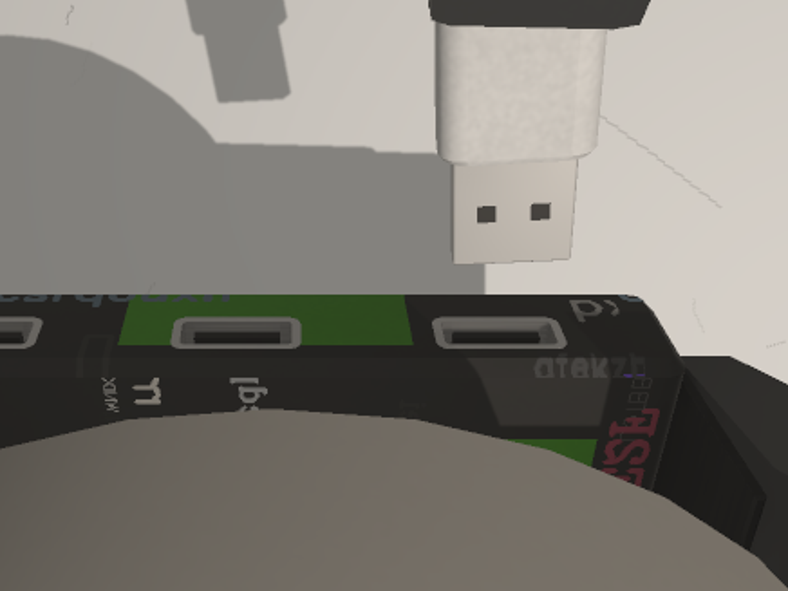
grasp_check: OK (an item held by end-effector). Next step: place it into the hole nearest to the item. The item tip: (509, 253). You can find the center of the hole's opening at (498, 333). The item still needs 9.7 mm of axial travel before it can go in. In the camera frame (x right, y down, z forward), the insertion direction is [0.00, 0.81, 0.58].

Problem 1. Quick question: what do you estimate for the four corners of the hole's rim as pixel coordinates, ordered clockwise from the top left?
(440, 322), (549, 322), (558, 344), (445, 344)
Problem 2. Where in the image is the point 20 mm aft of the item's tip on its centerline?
(516, 61)
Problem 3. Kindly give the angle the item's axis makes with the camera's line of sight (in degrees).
62°
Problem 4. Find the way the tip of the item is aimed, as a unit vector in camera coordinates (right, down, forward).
[0.10, 0.80, 0.59]
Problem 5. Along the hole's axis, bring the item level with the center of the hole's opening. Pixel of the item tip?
(498, 333)
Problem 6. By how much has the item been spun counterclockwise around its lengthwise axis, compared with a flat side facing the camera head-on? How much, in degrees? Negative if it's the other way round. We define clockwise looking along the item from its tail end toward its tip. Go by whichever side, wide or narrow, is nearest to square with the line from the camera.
6
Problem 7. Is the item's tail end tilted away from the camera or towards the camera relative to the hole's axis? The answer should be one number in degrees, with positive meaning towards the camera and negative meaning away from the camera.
3
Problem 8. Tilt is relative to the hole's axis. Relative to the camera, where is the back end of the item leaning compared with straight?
Toward the camera
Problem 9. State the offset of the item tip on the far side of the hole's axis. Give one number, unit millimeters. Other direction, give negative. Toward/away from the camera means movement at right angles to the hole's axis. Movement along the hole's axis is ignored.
0
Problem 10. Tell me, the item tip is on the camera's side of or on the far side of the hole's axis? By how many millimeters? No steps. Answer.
0 mm
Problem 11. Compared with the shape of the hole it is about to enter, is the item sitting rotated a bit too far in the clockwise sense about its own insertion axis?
Yes
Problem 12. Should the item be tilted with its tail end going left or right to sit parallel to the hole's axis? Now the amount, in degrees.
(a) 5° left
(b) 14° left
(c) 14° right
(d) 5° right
d
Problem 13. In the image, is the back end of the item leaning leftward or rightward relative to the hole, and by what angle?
Leftward, 5°
